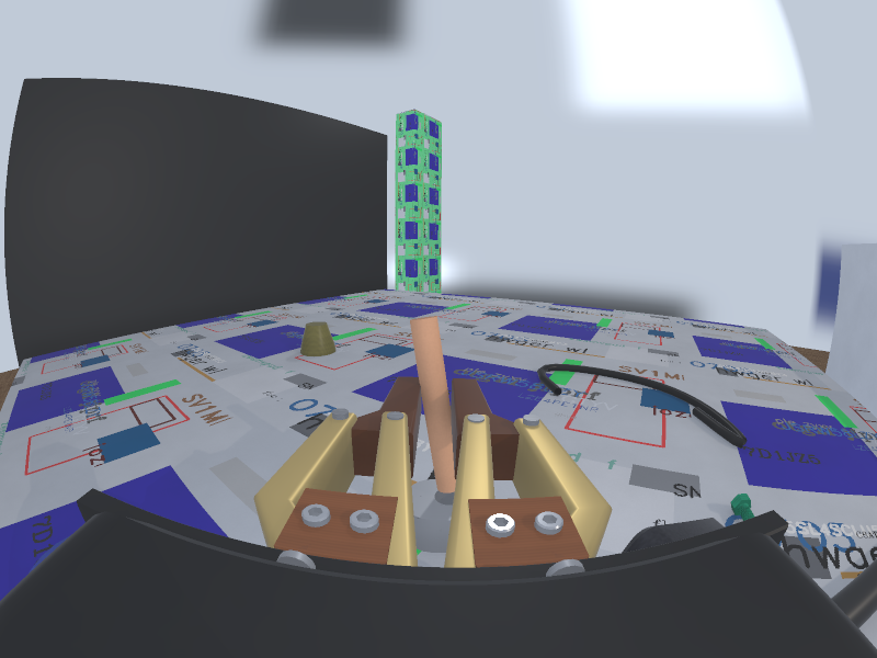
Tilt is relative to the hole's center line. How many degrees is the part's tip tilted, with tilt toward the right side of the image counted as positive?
8.6°

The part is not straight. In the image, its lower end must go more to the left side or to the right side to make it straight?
left

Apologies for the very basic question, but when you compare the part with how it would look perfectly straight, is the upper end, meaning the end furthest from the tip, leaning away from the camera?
Yes

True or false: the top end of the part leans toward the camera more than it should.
False

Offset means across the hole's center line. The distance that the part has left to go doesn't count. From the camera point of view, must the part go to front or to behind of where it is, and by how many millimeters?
To front, 2 mm
